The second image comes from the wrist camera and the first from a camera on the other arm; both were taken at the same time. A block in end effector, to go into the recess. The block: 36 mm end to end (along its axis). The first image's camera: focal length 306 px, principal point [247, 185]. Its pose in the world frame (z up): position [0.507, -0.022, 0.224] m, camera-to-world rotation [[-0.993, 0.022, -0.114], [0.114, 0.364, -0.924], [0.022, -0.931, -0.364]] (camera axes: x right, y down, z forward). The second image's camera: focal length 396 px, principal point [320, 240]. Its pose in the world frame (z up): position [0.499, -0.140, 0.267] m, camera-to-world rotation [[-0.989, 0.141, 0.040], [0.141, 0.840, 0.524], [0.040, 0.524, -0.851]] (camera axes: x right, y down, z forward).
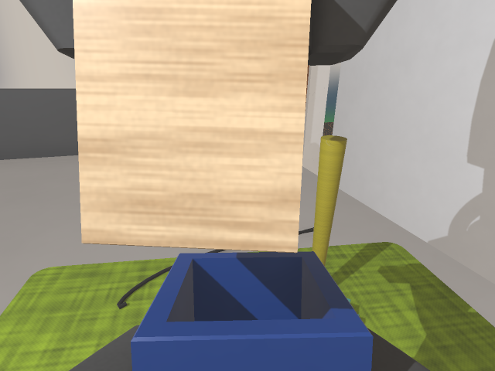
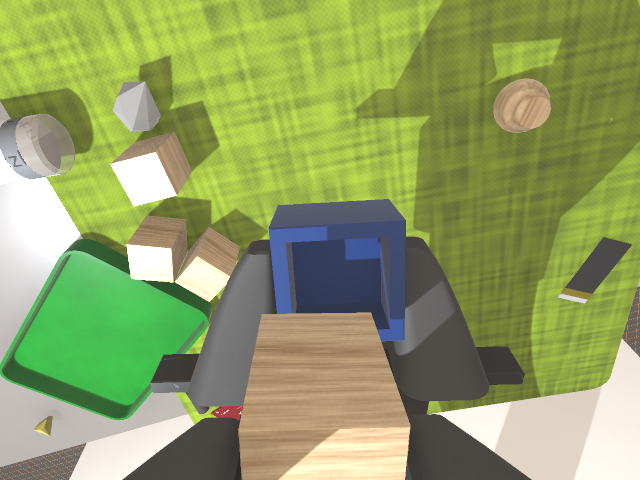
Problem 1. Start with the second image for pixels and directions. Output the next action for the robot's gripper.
Swing the block's back end 2.2 degrees to the left, pivoting on its leading end. Roll it 3.6 degrees anticlockwise, as seen from its back end. Shift the block 7.0 mm to the right and 11.7 mm toward the viewer. Then guide it straight in.
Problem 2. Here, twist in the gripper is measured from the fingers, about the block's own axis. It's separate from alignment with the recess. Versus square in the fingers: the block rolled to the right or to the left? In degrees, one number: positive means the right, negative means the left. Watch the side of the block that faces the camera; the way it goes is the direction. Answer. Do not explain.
1.2
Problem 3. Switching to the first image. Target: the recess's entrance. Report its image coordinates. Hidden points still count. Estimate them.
[249, 282]
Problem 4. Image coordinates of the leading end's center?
[206, 222]
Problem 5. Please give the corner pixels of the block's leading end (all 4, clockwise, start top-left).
[81, 243], [154, 204], [281, 209], [297, 253]
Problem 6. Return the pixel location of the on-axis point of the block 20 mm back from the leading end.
[208, 91]
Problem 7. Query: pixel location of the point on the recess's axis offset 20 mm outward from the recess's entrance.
[248, 184]
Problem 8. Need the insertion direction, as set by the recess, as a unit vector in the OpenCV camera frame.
[0.01, 0.99, 0.13]
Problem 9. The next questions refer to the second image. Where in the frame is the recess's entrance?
[339, 287]
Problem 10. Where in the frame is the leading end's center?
[316, 360]
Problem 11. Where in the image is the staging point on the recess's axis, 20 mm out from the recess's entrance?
[344, 325]
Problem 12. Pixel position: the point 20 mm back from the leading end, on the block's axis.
[320, 420]
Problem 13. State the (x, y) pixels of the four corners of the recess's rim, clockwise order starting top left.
[285, 242], [390, 236], [390, 328], [293, 333]
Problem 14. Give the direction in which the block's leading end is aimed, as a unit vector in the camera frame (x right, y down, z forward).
[-0.04, -0.30, 0.95]
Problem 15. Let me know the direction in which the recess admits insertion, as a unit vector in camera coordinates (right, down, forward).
[-0.01, -0.31, 0.95]
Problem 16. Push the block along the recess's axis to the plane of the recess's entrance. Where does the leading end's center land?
[316, 326]
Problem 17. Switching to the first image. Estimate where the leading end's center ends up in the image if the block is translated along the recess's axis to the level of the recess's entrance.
[209, 314]
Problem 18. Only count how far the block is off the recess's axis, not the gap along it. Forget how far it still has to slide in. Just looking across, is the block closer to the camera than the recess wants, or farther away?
closer
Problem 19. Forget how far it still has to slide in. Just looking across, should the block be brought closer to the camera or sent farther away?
farther away
